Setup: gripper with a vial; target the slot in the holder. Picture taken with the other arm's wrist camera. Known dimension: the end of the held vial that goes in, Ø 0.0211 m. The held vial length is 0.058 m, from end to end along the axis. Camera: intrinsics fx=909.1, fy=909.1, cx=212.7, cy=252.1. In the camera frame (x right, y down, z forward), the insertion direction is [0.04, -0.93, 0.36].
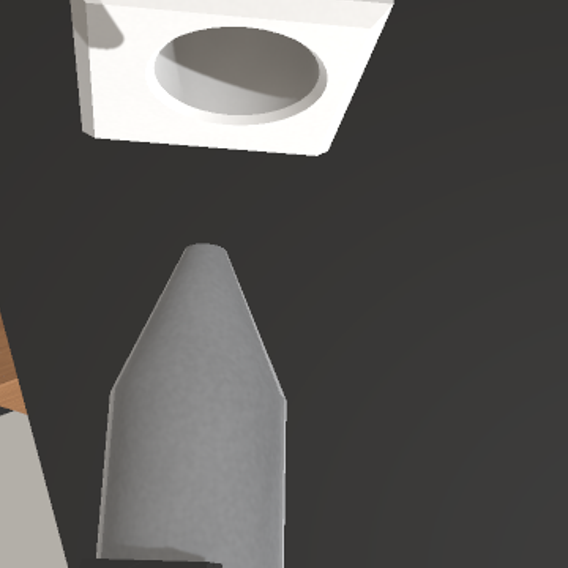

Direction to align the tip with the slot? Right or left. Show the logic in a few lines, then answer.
Tip at (205, 251), slot at (236, 80)
Gap along the axis ≈ 23.4 mm
Pushed straight in, it lands at (213, 91)
Its miss has a component of 22.1 px left
Scale that way ≈ 7.4 px/mm
Offset = 22.1 / 7.4 = 3.0 mm
So: right

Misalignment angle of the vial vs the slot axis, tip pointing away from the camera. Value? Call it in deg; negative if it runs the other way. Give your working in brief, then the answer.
If it were straight, the vial would be seen about 69° from end-on
It's seen about 69° from end-on
Its back end leans 69 - 69 = 0°
So: 0

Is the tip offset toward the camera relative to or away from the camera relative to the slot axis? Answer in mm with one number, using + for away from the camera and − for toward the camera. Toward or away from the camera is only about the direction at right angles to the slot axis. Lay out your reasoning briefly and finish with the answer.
Tip at (205, 251), slot at (236, 80)
Gap along the axis ≈ 23.4 mm
Pushed straight in, it lands at (213, 91)
Its miss has a component of 12.3 px away from the camera
Scale that way ≈ 3.94 px/mm
Offset = 12.3 / 3.94 = 3.1 mm
So: 3.1

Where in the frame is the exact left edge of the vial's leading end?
(185, 250)

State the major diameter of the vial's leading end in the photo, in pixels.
41

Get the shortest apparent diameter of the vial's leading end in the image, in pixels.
15

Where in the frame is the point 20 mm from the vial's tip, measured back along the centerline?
(197, 407)

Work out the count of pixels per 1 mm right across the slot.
7.5

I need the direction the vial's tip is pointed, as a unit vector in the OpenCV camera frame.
[0.04, -0.93, 0.36]

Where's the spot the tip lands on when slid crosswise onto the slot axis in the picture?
(229, 243)

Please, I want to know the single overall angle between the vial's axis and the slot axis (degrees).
0
